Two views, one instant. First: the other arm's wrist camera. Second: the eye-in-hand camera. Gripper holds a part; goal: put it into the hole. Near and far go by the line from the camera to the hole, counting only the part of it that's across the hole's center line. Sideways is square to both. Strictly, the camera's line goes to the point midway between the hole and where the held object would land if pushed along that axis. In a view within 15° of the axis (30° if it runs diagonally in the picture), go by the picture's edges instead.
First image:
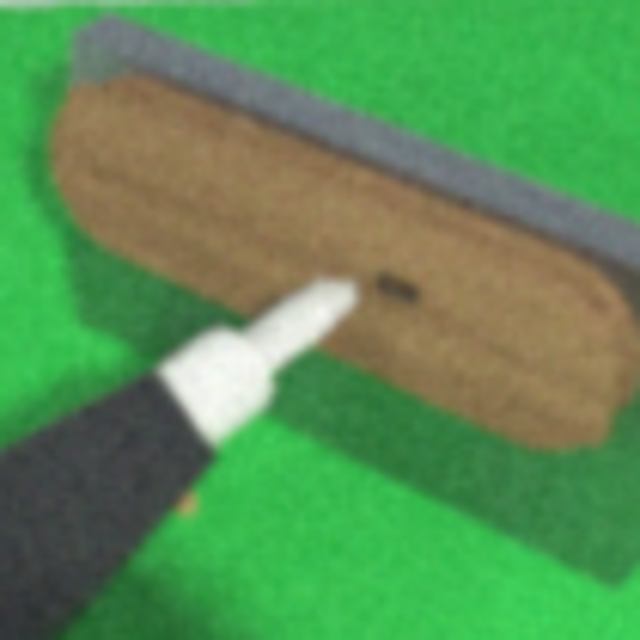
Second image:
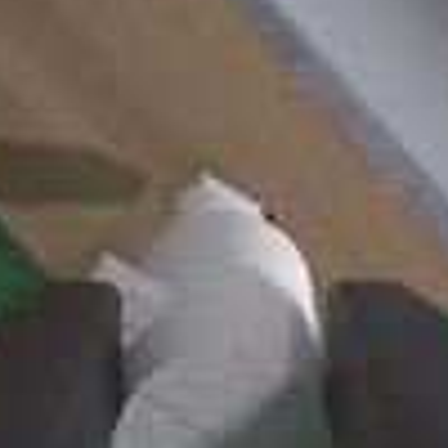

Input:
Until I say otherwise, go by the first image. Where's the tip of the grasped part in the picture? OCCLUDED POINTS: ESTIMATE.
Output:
(337, 290)
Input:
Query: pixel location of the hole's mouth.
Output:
(398, 288)
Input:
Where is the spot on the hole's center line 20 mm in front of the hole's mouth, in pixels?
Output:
(315, 355)
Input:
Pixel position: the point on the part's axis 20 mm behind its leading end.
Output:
(251, 357)
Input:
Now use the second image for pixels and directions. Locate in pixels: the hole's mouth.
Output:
(259, 235)
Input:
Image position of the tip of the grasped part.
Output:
(223, 202)
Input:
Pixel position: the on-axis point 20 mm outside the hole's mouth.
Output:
(264, 309)
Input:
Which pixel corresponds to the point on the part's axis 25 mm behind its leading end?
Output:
(223, 296)
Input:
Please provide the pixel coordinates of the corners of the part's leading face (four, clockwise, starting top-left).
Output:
(201, 170), (263, 206), (246, 235), (184, 199)
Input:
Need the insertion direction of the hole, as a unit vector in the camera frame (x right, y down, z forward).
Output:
[0.00, -0.16, 0.99]
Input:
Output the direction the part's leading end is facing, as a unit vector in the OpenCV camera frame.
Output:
[0.00, -0.15, 0.99]
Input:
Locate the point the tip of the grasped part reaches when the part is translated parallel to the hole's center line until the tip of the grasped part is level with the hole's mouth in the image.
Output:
(224, 182)
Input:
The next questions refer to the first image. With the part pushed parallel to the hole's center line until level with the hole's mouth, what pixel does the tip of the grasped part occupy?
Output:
(365, 269)
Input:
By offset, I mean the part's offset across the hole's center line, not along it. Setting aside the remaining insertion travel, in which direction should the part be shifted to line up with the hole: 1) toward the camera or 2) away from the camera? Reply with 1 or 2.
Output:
1
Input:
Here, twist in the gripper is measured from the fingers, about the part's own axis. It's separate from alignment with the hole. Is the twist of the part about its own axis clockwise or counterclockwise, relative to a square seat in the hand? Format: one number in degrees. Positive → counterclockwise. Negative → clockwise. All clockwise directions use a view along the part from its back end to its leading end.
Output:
-31
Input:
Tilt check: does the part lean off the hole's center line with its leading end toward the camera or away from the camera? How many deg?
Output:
0 degrees
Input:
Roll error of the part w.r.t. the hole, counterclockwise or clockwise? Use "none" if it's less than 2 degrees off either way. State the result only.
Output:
Counterclockwise
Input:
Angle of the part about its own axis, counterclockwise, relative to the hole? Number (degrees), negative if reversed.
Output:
19
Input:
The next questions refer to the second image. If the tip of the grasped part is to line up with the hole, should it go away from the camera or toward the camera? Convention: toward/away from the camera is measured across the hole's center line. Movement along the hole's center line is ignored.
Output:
Away
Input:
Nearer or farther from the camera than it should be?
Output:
nearer
